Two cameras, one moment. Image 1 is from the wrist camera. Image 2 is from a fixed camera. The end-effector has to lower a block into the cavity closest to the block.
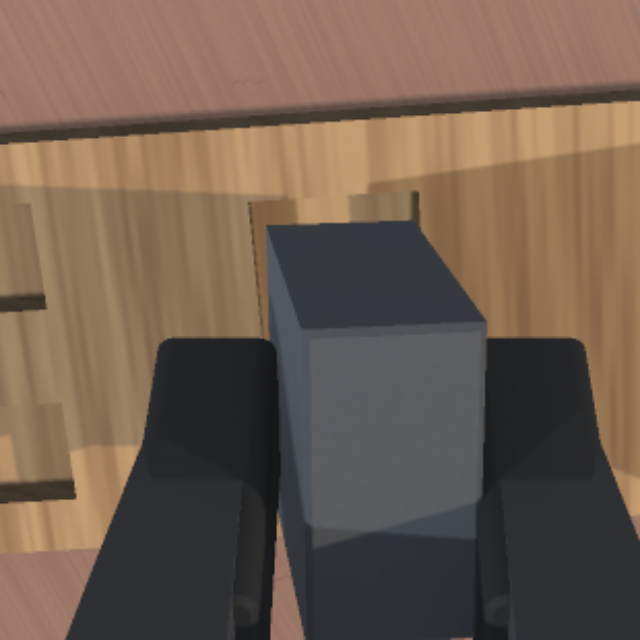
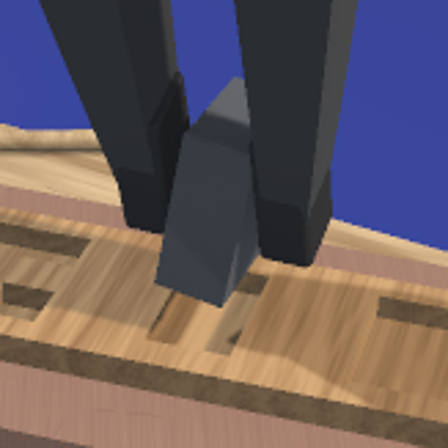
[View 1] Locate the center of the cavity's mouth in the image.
(344,338)

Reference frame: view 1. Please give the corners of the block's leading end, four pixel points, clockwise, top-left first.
(271,229), (406,224), (404,473), (278,480)

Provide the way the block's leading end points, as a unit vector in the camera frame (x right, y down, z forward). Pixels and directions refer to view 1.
[-0.14, -0.36, 0.92]

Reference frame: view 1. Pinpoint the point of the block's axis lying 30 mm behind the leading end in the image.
(390,483)

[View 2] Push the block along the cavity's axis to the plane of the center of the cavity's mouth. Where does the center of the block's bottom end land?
(210,303)

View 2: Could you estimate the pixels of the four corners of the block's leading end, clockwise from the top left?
(204,223), (263,244), (219,307), (157,284)

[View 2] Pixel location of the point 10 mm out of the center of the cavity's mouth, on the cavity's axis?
(210,261)

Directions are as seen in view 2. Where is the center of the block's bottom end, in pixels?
(212,264)

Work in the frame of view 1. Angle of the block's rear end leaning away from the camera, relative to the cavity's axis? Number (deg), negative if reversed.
-1.1

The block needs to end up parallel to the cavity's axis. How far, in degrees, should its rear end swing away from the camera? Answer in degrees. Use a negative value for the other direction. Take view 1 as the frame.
1.1

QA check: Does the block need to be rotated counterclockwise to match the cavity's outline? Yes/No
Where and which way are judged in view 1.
Yes

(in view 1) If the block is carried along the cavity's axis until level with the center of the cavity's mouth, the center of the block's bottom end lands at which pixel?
(342,326)

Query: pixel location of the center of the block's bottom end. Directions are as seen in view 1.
(340,356)

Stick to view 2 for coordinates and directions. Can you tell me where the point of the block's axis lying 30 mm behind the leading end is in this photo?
(242,124)

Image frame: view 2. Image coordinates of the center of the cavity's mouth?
(209,306)

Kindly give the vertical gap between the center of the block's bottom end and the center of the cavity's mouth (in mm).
8.8 mm

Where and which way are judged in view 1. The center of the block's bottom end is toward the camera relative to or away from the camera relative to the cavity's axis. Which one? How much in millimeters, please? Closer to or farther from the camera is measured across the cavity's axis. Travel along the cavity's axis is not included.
Toward, 1.2 mm

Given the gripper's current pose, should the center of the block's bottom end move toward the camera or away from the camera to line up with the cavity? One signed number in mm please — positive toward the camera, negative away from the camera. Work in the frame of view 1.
-1.2

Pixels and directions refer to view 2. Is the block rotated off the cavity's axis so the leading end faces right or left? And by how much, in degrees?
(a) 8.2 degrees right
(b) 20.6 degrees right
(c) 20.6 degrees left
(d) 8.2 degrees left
d

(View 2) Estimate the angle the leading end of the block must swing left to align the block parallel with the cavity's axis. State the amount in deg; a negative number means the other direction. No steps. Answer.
-8.2
